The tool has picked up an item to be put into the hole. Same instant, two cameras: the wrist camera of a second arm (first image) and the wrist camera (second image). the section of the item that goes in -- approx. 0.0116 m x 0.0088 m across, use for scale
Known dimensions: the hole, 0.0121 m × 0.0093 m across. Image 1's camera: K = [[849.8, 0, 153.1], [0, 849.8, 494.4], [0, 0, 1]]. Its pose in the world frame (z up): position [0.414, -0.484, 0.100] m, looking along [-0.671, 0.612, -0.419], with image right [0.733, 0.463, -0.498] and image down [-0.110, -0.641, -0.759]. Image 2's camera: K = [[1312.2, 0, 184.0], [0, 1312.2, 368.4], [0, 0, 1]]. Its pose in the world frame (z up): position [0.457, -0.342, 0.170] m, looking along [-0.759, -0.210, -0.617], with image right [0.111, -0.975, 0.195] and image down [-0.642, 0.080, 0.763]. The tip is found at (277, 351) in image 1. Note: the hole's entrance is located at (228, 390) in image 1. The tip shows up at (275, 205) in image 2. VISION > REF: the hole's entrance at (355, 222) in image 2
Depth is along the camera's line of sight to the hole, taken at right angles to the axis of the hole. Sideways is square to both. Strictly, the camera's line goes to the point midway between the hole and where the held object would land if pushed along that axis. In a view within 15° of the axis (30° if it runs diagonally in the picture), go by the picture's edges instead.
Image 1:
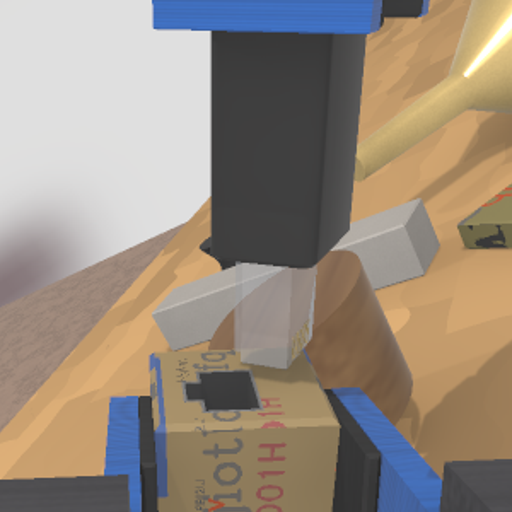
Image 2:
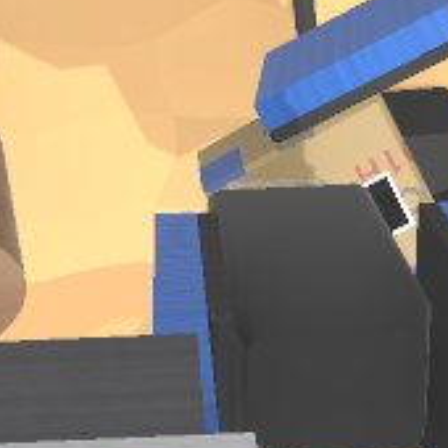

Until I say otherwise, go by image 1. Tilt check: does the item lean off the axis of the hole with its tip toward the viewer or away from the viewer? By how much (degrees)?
away, 0.4°
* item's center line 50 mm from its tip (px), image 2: (329, 374)
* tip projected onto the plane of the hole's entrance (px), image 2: (274, 200)
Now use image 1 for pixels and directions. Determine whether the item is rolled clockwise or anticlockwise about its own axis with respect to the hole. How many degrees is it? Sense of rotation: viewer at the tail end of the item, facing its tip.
clockwise, 27.3°
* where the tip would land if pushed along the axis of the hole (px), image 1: (276, 365)
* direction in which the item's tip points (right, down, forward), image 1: [0.04, 0.84, 0.54]
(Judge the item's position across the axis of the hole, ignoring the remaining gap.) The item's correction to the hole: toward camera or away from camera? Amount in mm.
Toward camera, 8.5 mm.
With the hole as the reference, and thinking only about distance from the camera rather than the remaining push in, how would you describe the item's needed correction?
Closer to the camera
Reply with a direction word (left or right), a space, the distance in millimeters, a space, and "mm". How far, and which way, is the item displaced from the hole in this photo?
right 6.5 mm
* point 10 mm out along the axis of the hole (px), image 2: (367, 248)
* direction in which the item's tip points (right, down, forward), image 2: [-0.03, -0.41, 0.91]
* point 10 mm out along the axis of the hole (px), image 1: (229, 319)
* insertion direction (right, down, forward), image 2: [-0.02, -0.41, 0.91]
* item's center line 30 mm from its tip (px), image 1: (287, 123)
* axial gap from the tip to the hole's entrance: 2.2 mm
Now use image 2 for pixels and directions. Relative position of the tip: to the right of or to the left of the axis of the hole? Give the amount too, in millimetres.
left, 8.5 mm
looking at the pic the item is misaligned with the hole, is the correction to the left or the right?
to the right
